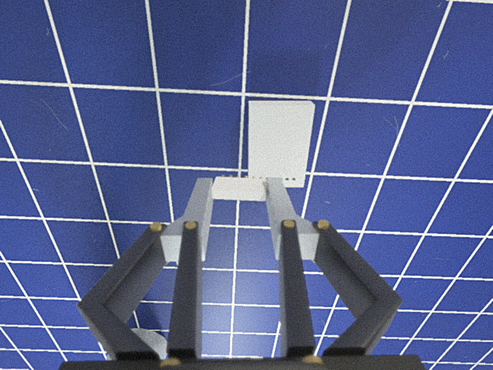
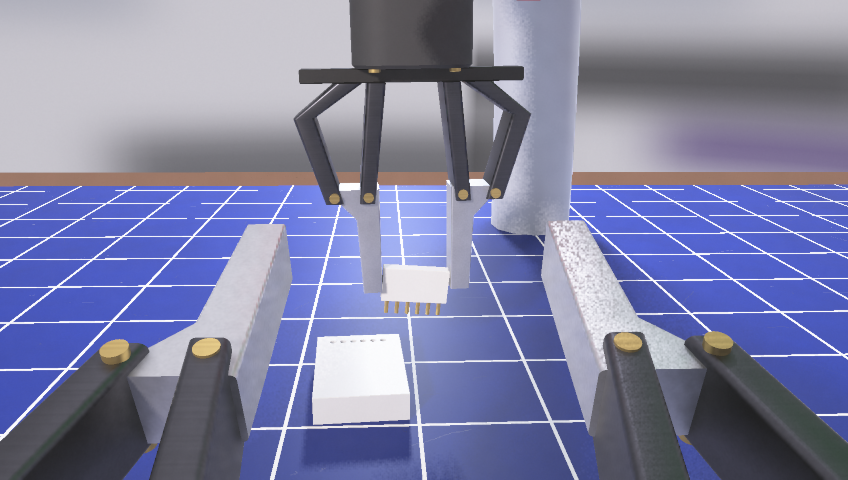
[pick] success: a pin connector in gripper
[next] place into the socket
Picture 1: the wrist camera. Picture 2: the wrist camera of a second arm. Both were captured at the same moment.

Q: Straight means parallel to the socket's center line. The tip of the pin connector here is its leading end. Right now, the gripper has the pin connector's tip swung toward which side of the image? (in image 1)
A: Right

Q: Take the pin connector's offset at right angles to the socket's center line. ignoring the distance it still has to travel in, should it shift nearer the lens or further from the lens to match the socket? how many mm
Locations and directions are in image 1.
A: further from the lens, 16.9 mm

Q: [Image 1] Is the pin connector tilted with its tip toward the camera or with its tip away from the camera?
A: It's tilted 3° with its tip away from the camera.

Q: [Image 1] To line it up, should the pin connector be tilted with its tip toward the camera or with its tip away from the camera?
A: Tilt it 3° with its tip toward the camera.

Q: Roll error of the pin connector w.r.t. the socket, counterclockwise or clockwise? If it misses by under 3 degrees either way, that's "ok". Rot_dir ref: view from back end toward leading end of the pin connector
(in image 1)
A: ok
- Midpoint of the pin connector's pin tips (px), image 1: (242, 176)
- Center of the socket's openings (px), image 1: (276, 179)
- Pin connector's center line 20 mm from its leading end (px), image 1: (239, 192)
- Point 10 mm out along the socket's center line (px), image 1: (278, 186)
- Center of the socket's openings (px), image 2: (358, 340)
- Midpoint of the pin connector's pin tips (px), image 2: (411, 313)
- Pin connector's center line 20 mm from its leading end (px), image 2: (415, 275)
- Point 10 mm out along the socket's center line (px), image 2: (357, 322)
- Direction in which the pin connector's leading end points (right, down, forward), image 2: [-0.10, 0.94, 0.32]
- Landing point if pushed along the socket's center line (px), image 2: (411, 350)
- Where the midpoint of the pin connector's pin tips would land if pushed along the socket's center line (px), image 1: (242, 163)

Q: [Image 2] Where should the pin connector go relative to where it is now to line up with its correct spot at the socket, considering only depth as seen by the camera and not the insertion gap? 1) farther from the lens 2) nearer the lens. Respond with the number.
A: 1
